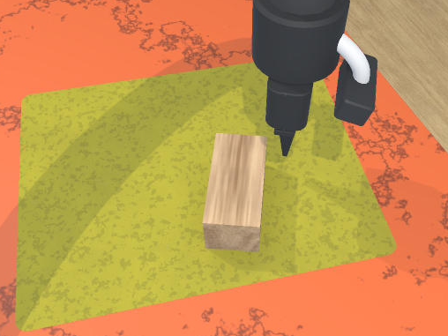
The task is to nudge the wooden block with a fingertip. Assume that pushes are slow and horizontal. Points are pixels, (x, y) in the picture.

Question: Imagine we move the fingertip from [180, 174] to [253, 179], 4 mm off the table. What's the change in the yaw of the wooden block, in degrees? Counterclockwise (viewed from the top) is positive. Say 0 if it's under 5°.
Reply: -39
